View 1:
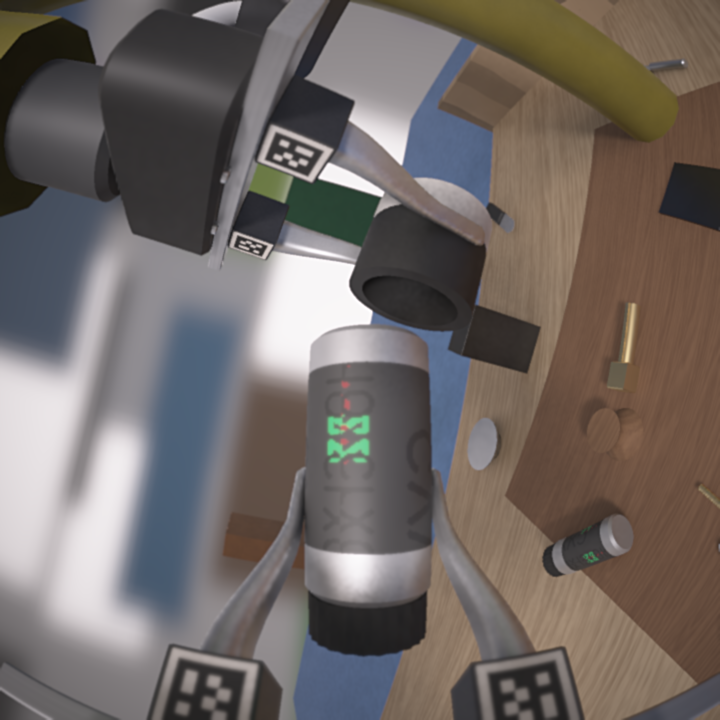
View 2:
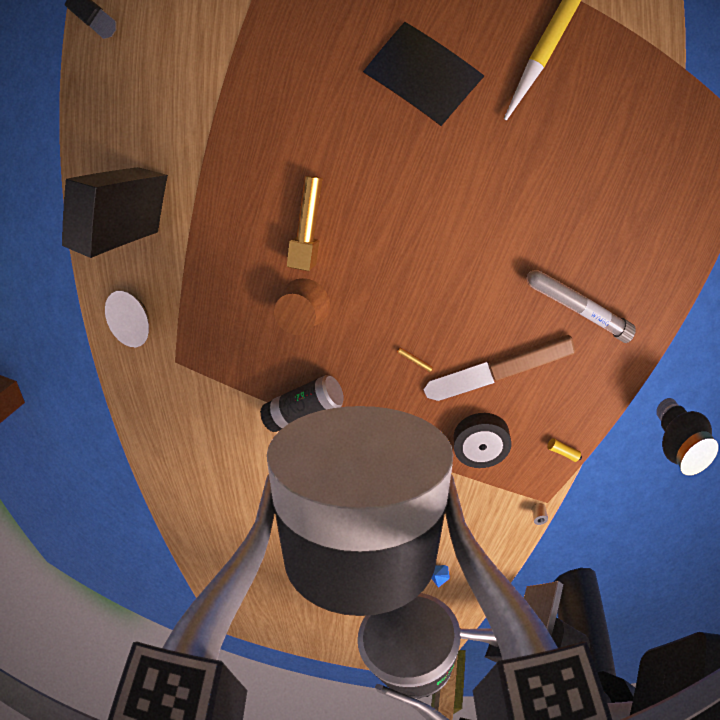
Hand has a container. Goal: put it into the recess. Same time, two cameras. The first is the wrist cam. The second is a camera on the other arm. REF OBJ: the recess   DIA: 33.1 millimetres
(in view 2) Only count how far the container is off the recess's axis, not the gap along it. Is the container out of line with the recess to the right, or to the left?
right
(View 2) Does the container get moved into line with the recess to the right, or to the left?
left
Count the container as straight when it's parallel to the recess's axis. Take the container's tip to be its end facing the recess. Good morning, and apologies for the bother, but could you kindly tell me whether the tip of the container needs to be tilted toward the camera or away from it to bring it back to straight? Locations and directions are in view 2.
Away
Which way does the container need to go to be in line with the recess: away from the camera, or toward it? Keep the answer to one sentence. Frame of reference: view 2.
It needs to go away from the camera.
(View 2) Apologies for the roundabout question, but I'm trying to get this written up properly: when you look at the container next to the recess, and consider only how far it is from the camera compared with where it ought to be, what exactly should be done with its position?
Move it farther from the camera
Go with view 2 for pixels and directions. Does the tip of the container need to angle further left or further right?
Further right
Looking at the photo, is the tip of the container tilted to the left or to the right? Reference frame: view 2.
To the left.
